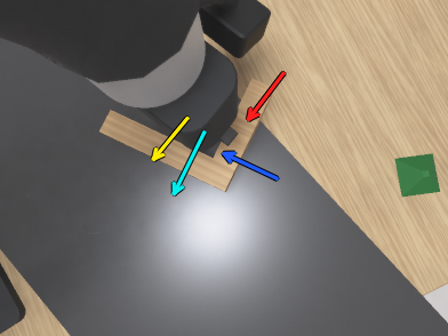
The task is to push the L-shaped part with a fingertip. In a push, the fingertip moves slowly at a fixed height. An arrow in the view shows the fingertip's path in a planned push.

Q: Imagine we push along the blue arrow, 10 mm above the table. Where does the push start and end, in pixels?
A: From (277, 178) to (224, 153)

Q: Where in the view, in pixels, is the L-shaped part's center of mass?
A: (199, 141)

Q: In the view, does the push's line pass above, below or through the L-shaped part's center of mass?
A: Through it

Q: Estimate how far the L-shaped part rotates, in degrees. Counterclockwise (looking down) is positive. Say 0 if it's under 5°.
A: 0
